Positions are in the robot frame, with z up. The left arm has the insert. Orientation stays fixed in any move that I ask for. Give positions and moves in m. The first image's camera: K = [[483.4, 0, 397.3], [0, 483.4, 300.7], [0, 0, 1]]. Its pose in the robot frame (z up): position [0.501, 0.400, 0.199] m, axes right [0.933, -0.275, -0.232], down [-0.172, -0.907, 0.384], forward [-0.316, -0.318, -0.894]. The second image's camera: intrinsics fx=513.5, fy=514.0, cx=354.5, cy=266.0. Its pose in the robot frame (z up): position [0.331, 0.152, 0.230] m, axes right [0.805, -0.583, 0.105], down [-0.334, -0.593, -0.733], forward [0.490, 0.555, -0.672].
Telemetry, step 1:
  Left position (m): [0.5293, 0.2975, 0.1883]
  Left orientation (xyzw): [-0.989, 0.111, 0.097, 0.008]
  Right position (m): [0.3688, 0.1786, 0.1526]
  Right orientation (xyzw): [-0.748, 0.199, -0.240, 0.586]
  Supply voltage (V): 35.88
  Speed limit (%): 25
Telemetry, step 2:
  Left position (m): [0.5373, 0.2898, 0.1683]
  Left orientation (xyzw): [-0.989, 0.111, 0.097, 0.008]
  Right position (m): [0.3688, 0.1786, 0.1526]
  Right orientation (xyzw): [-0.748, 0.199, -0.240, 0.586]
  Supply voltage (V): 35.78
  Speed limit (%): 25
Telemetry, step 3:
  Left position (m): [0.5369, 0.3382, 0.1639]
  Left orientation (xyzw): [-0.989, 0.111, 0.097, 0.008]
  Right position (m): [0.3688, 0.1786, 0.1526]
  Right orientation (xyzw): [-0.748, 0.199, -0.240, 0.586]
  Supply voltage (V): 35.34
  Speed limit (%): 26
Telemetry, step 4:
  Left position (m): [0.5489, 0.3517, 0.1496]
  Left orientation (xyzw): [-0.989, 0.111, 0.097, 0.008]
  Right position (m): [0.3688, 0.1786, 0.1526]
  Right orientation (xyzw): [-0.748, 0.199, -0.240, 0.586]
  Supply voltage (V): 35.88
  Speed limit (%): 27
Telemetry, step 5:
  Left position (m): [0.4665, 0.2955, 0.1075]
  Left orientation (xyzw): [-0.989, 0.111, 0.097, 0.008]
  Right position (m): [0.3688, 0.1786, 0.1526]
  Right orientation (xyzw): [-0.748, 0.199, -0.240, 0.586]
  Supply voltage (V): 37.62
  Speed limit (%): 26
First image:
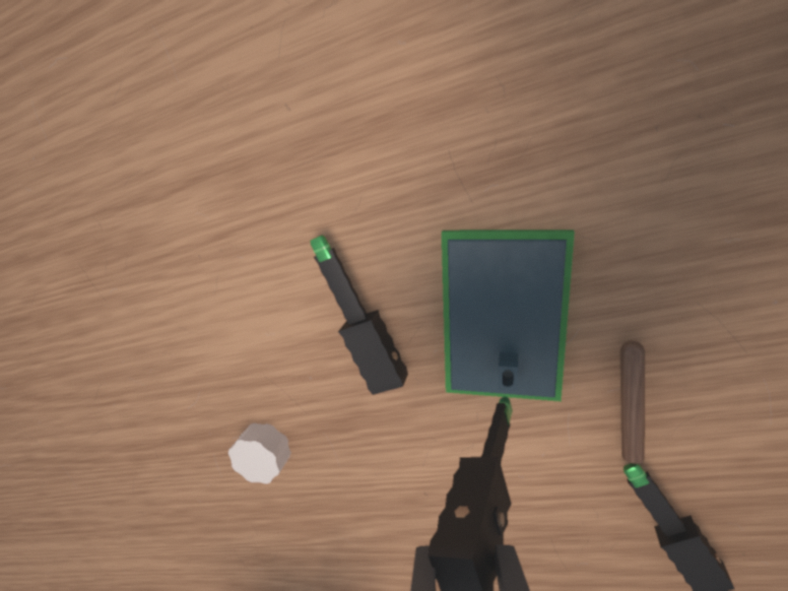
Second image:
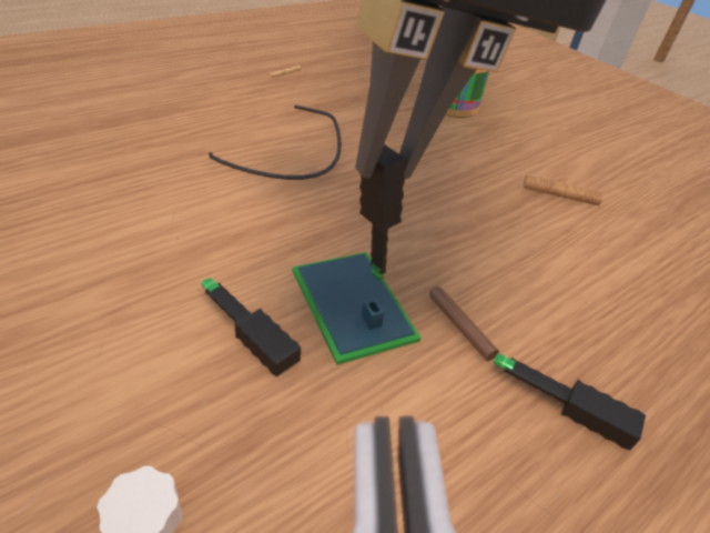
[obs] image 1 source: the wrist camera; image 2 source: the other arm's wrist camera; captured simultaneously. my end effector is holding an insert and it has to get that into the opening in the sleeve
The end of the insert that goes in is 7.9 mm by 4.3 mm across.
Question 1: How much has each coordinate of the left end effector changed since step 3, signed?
[-0.0704, -0.0427, -0.0564]
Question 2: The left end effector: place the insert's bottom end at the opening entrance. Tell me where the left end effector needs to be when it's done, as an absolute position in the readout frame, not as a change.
[0.4660, 0.2936, 0.0864]
